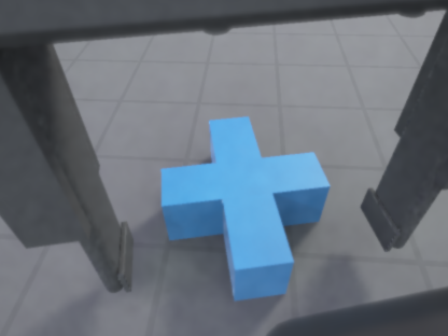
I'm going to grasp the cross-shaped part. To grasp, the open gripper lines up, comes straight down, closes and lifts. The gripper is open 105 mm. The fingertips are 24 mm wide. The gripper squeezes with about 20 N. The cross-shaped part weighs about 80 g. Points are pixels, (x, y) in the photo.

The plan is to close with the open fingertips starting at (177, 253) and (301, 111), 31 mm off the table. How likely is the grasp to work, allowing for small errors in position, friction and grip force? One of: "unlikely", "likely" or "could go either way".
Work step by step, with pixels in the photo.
Way in: clear.
Between the pads: nothing. They close 3 mm short of it.
Answer: unlikely
